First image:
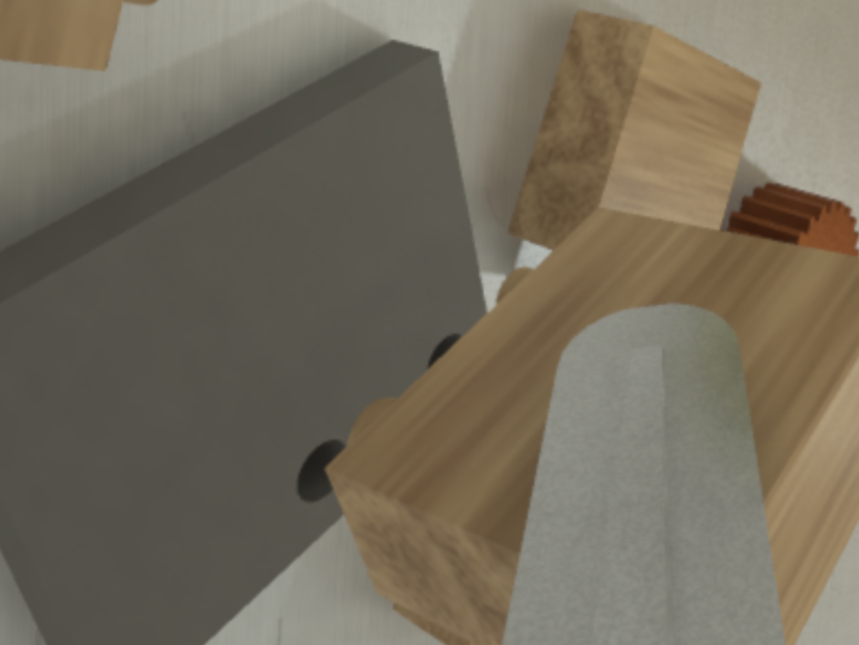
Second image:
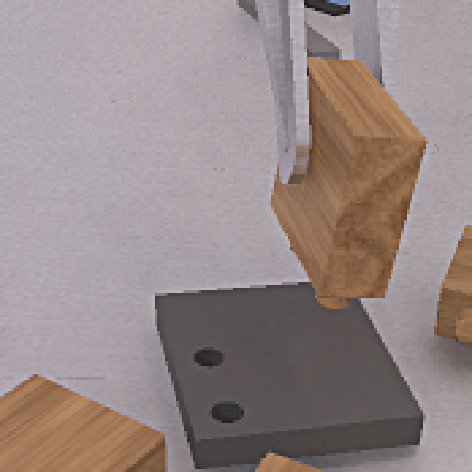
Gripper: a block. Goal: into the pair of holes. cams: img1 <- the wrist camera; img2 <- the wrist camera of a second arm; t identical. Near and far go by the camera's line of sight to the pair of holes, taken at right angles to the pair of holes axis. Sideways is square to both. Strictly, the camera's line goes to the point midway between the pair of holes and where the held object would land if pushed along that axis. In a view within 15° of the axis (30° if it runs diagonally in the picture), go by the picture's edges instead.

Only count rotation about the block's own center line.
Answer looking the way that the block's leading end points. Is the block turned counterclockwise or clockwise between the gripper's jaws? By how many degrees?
6° counterclockwise
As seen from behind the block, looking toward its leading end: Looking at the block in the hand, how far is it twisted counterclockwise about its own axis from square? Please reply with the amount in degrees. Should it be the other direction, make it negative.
+6
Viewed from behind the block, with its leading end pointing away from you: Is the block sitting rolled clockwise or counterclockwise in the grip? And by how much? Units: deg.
6° counterclockwise
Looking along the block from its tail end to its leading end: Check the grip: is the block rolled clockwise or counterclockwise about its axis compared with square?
counterclockwise
